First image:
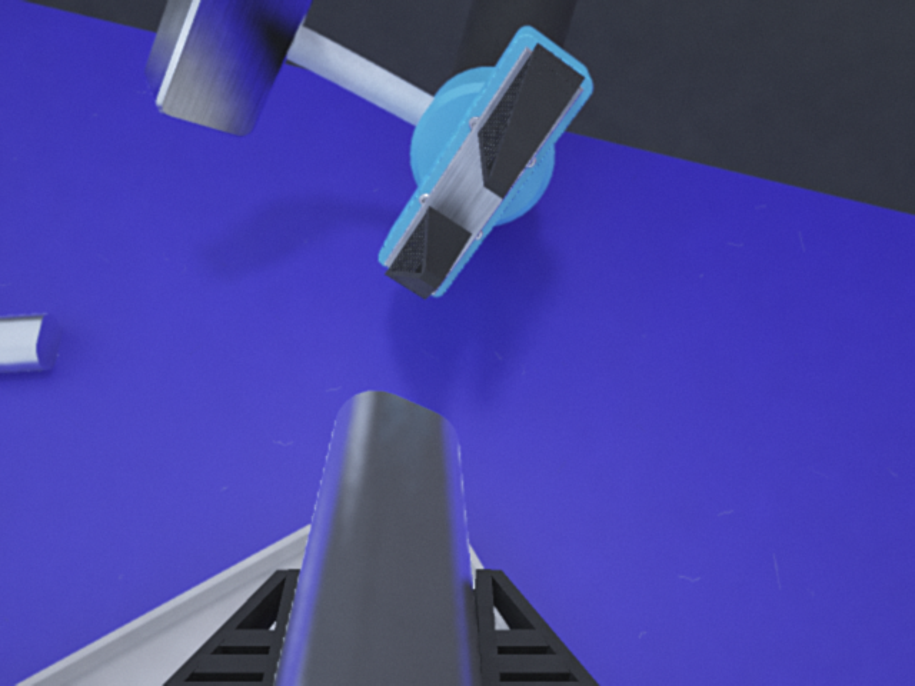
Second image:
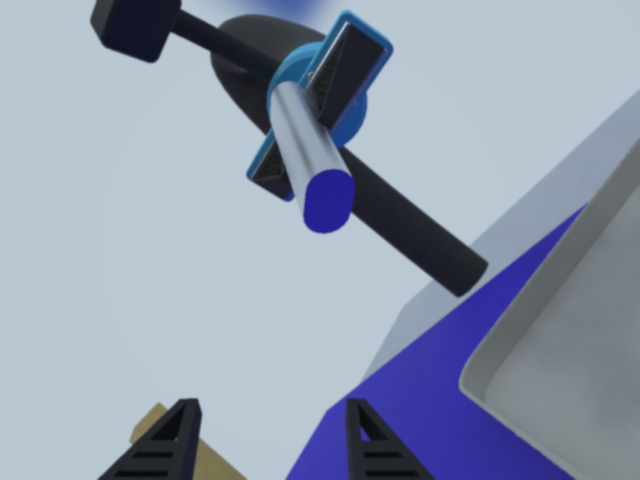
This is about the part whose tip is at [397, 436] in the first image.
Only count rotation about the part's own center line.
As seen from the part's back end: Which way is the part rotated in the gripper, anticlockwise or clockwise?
clockwise
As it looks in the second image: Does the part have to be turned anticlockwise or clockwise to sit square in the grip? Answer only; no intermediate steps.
clockwise
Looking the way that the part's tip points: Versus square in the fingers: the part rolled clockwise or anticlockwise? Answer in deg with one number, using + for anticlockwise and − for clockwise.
-27.4
